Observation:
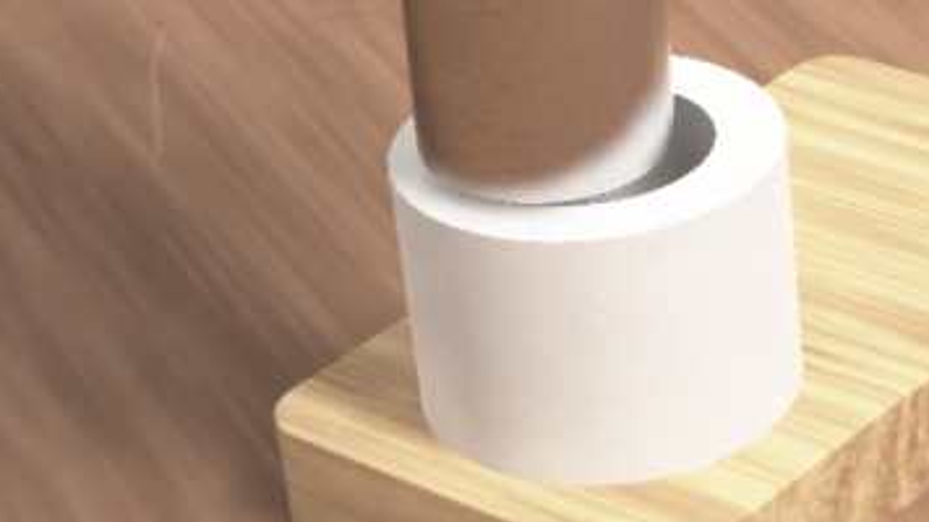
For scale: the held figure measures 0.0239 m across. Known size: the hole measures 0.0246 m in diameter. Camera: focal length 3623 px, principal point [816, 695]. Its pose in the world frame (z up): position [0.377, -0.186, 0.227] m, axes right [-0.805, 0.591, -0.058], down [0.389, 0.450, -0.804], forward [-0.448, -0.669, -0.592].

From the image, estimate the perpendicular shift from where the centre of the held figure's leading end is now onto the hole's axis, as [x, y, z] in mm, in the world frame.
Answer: [-4.0, 0.4, 0.0]
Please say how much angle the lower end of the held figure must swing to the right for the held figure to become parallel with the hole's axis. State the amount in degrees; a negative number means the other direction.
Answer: 2
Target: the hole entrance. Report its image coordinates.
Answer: [586, 142]
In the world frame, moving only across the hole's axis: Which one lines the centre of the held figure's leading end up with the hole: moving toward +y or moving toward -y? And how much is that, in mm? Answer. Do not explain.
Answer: 0 mm
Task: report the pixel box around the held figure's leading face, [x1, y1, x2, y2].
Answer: [423, 76, 669, 205]
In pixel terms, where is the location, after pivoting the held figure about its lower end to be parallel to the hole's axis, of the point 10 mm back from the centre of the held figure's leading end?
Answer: [534, 40]
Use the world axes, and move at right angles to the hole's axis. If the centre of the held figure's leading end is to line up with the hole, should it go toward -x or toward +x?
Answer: -x
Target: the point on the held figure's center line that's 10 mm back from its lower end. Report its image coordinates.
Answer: [538, 43]
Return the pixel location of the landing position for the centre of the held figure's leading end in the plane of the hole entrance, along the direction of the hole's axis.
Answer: [547, 154]
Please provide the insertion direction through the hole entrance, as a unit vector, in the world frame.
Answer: [0.00, 0.00, -1.00]
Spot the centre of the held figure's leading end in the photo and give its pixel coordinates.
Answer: [546, 138]
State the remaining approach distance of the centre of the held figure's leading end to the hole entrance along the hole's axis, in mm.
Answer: 2 mm
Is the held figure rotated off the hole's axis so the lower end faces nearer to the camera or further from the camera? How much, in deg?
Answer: Further, 4 degrees
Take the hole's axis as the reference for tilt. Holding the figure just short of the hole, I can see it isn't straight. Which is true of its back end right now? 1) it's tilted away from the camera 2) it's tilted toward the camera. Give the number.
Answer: 2
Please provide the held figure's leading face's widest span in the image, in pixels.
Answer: 246 px
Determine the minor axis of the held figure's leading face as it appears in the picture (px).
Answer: 127 px
